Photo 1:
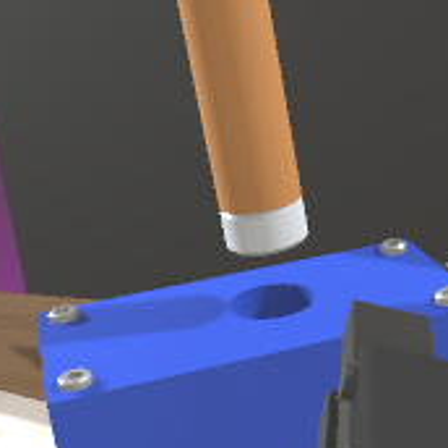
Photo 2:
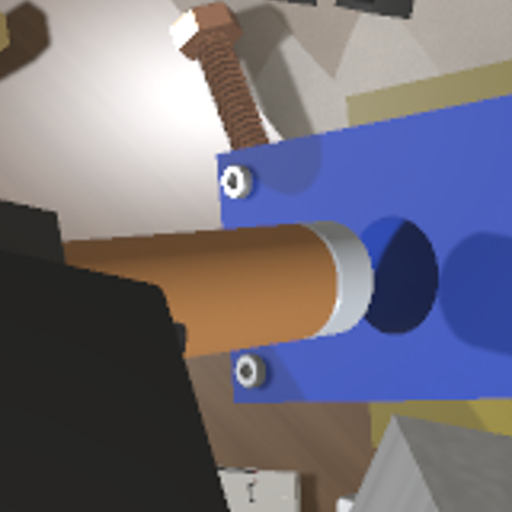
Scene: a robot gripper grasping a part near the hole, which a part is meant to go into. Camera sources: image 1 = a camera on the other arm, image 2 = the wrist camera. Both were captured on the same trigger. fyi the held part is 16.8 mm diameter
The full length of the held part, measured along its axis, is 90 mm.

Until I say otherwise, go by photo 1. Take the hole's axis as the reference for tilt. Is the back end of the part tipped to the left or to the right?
left

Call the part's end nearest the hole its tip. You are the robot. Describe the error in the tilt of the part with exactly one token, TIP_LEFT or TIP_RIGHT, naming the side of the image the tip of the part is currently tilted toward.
TIP_RIGHT

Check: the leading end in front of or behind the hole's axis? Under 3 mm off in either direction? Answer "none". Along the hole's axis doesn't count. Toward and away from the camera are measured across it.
none

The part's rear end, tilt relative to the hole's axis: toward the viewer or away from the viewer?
Away

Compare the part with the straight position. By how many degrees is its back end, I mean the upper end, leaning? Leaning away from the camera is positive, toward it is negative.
+1.6°
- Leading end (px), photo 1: (268, 242)
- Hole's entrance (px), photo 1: (272, 300)
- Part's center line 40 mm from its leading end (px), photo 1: (232, 47)
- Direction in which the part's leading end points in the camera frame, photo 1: [0.14, 0.93, 0.33]
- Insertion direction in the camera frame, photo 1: [0.08, 0.93, 0.35]
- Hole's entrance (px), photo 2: (392, 275)
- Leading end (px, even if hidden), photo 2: (332, 276)
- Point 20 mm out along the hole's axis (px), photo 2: (303, 281)
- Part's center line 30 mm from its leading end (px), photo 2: (190, 294)
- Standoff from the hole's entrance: 13.0 mm
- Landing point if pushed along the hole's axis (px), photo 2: (389, 273)
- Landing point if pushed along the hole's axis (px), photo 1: (275, 300)
